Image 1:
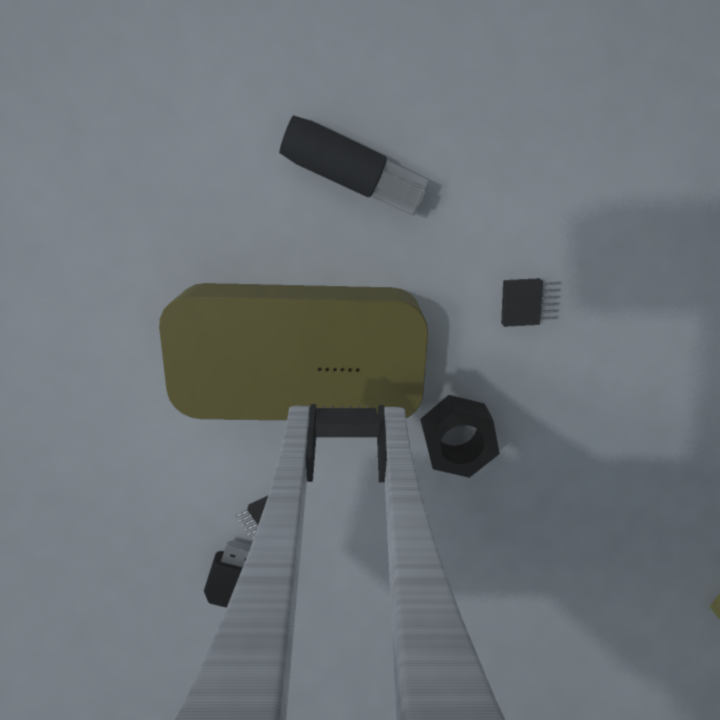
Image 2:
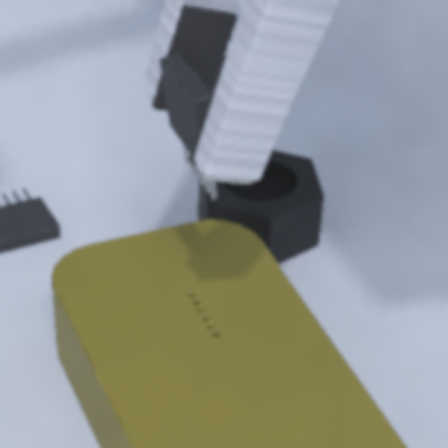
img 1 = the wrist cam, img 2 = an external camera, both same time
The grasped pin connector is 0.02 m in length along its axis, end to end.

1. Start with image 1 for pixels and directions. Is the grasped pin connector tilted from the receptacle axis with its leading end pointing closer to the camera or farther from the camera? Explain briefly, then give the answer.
If it were straight, the grasped pin connector would be seen about 26° from end-on
It's seen about 18° from end-on
Its tail end leans 26 - 18 = 8° closer to the camera, so its leading end points farther from the camera
=> Farther
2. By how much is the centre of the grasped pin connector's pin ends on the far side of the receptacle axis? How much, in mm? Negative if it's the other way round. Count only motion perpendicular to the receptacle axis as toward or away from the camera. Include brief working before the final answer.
Image 1: leading end at (345, 406), receptacle at (338, 369)
Image 2: leading end at (200, 179), receptacle at (203, 314)
Let g be the gap along the axis, d the offset away from image 1's camera, and s the offset to the right in image 1
s ≈ 2.6 mm
In image 1 it looks 10.4 mm out along the axis: 0.38 g + 0.92 d - 0.02 s = 10.4
In image 2 it looks 23.2 mm out along the axis: 0.78 g + 0.22 d + 0.58 s = 23.2
Solving: g = 27.9 mm, d = -0.1 mm
=> -0.1
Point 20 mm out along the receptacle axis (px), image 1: (337, 395)
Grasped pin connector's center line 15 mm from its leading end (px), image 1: (347, 424)
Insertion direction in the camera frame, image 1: [-0.02, -0.36, 0.93]
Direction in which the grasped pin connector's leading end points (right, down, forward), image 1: [-0.06, -0.23, 0.97]
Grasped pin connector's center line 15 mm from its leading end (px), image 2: (189, 102)
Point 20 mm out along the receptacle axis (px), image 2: (206, 224)
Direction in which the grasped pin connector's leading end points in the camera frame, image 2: [0.15, 0.67, 0.72]
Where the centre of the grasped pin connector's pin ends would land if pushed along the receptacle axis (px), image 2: (197, 306)
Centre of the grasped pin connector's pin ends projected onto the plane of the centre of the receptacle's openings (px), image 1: (346, 369)
